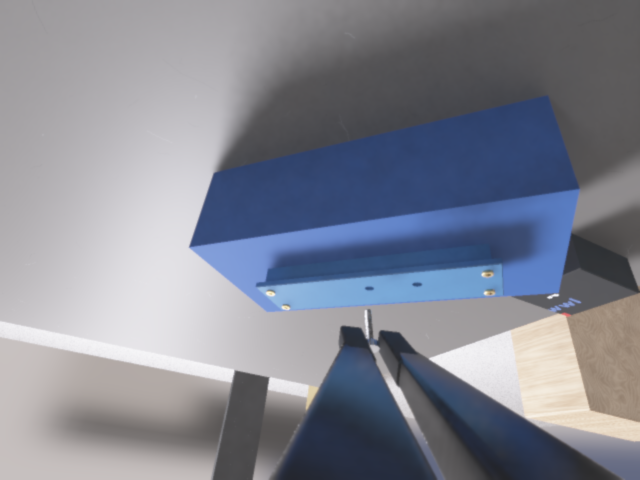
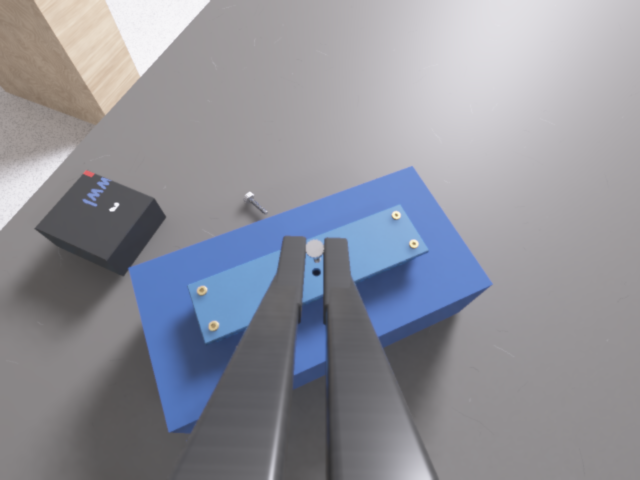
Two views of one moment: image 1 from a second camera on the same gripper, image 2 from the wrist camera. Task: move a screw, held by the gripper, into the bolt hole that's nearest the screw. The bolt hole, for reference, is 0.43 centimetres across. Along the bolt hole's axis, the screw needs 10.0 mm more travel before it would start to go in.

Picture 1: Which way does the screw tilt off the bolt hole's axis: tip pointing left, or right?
left
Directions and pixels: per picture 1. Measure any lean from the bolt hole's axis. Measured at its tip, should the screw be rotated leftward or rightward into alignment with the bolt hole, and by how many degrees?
Rightward, 5.5°
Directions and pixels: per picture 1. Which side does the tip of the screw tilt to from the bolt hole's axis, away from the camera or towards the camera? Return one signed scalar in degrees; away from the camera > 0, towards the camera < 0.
9.4
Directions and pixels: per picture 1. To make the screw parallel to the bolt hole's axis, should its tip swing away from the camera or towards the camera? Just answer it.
towards
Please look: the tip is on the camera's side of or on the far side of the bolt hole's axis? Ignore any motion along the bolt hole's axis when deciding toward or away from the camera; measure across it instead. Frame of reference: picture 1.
far side
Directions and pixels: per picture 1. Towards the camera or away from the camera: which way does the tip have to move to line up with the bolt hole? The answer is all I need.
towards
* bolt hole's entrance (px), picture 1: (369, 288)
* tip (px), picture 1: (368, 310)
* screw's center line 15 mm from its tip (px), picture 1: (370, 341)
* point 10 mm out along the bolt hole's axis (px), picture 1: (368, 309)
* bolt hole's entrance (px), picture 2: (316, 272)
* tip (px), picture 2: (317, 260)
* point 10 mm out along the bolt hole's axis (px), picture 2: (316, 263)
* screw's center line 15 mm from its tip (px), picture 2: (315, 250)
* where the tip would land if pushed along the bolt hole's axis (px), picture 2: (316, 269)
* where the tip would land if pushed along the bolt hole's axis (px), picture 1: (368, 289)
